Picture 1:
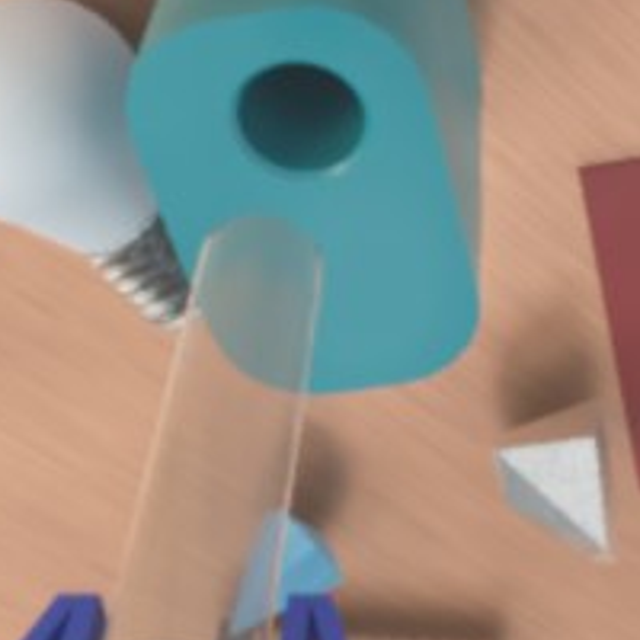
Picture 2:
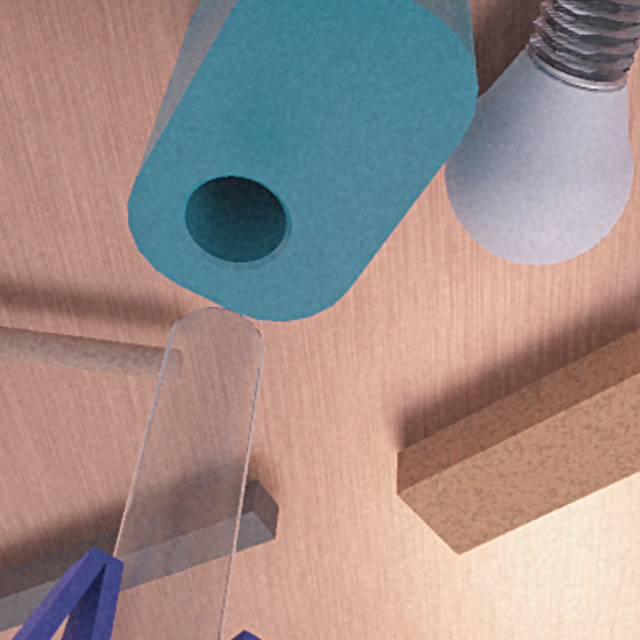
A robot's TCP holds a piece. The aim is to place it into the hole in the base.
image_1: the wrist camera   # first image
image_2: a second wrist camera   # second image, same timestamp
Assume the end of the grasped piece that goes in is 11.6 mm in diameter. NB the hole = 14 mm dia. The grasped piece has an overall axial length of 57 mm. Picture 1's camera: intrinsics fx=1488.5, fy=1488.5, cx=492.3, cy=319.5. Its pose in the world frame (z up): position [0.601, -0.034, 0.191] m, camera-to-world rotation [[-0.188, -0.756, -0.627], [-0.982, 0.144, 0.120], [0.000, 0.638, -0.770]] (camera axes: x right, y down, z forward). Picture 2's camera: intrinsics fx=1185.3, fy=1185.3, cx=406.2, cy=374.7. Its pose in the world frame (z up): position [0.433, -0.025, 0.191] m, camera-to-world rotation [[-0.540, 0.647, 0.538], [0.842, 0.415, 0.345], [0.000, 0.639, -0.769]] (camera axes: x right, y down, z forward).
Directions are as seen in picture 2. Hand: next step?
It's lined up and straight, so slide it straight in.
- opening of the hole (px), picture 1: [300, 122]
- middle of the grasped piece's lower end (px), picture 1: [263, 259]
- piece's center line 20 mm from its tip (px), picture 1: [235, 401]
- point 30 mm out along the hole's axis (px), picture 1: [268, 295]
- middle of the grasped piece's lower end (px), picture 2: [217, 341]
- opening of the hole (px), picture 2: [235, 223]
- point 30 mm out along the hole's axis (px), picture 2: [206, 361]
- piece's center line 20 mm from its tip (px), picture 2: [194, 456]
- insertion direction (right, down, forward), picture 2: [0.00, -0.64, 0.77]
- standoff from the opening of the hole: 24.9 mm
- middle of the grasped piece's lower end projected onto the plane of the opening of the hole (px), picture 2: [239, 229]
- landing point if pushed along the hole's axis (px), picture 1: [290, 119]
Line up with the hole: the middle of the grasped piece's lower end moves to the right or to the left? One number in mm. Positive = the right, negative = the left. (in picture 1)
1.1
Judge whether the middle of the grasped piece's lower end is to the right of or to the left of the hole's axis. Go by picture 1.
left
